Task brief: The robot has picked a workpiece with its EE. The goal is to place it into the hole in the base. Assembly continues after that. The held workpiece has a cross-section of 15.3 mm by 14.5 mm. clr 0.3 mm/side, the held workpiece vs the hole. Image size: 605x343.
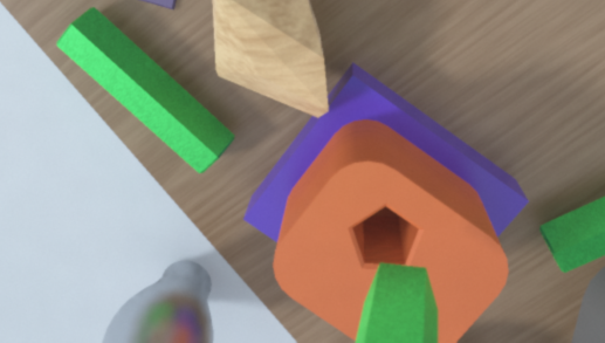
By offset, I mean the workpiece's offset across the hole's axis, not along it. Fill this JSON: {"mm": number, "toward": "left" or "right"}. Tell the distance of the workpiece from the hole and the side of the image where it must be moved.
{"mm": 2, "toward": "left"}
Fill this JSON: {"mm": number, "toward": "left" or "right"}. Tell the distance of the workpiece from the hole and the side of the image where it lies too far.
{"mm": 2, "toward": "right"}
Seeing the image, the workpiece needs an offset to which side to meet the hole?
The left
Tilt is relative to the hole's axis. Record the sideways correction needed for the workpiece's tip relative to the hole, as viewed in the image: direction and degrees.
Left, 6°
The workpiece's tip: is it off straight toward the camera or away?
Away, by 6°.
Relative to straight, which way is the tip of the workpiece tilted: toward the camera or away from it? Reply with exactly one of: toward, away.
away
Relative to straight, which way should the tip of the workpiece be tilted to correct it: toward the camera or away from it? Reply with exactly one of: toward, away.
toward
